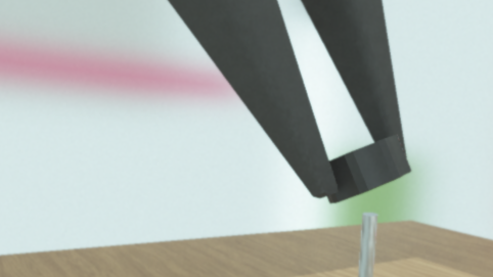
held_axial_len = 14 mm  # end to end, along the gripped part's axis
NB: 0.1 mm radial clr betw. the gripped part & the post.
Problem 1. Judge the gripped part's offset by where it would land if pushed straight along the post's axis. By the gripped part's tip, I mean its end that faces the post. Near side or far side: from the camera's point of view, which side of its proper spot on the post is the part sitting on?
Near side
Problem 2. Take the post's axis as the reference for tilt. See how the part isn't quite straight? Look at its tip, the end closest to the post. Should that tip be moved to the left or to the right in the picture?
Left
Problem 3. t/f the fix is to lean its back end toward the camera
true
